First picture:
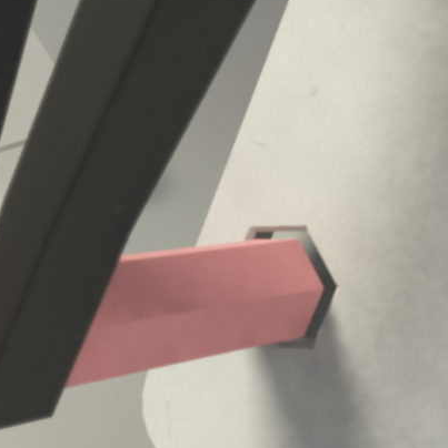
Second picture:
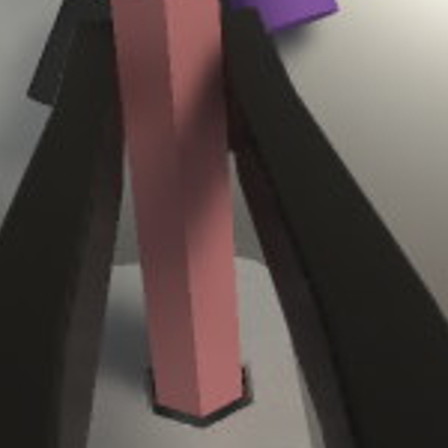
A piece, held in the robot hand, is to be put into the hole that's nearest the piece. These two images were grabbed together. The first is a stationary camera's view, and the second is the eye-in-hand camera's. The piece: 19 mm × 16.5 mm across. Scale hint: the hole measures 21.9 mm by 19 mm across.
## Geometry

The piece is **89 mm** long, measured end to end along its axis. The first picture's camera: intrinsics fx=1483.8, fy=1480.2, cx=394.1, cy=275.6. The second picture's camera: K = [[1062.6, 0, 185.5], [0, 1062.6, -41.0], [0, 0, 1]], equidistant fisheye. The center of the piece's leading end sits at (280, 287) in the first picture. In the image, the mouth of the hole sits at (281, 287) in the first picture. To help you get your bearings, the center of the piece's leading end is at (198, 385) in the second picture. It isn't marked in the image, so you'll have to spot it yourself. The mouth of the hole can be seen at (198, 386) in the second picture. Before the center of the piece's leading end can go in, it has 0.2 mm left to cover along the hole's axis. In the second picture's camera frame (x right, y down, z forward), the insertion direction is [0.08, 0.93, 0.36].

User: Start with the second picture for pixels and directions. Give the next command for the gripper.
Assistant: It's lined up and straight, so guide it straight in.
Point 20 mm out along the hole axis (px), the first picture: (205, 300)
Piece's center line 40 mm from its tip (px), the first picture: (116, 314)
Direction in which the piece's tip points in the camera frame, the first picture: [0.54, -0.10, 0.83]
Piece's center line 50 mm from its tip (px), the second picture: (180, 176)
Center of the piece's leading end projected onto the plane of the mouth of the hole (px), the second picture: (198, 386)
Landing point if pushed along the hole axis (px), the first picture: (281, 287)
